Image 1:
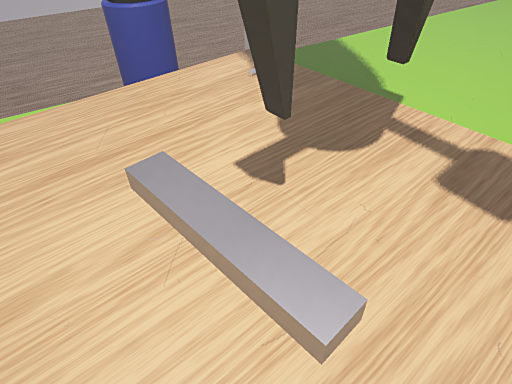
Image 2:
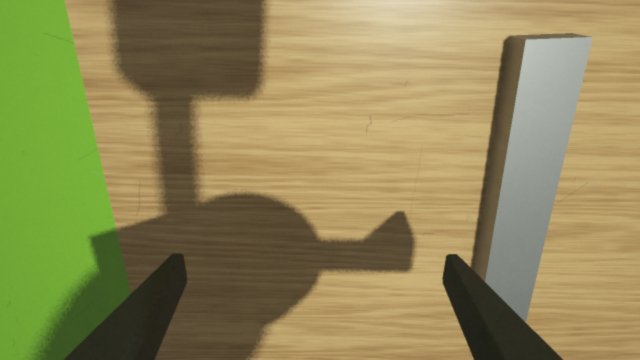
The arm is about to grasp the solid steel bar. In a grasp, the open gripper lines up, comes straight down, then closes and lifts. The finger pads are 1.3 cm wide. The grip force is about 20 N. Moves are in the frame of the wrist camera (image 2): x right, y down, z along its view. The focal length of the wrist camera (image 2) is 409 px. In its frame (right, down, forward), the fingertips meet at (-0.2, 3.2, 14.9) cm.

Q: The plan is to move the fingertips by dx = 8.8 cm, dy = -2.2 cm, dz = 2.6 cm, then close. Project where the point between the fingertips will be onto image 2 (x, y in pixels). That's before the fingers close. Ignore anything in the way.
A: (522, 202)

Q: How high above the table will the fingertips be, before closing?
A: 1.5 cm

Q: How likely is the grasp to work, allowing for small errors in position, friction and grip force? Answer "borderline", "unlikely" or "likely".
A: borderline

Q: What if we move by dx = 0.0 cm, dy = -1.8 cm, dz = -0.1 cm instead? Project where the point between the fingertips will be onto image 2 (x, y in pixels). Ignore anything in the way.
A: (315, 217)

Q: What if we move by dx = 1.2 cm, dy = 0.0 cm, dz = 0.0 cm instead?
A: (347, 267)
